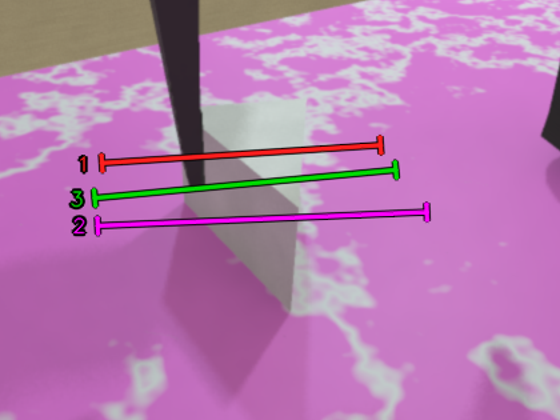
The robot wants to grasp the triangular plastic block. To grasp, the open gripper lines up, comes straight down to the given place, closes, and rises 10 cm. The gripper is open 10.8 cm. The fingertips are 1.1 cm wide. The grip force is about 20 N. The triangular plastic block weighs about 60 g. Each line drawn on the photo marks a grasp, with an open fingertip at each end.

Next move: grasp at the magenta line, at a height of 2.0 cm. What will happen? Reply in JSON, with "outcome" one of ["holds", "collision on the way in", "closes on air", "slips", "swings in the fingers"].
{"outcome": "holds"}
